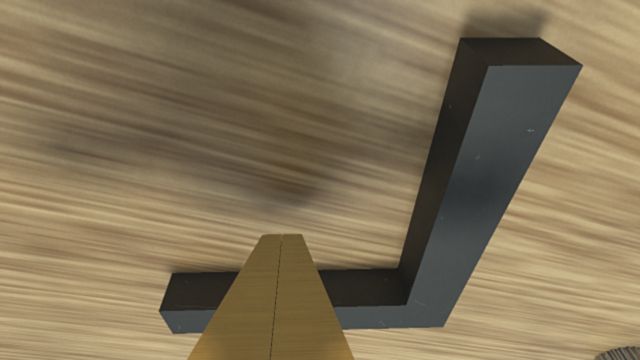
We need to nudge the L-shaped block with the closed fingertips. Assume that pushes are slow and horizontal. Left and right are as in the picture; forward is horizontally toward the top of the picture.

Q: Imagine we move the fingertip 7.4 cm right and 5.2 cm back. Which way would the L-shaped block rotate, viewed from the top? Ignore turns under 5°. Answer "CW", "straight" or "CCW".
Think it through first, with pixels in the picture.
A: The push goes from [282, 237] to [463, 310].
In the picture, it goes mostly right.
The center of mass is at [365, 263]. Projected to the push's height, it's at [366, 268].
The push's line passes through the center of mass.
Pushing right, through the center of mass, slides it with almost no turn.
Answer: straight
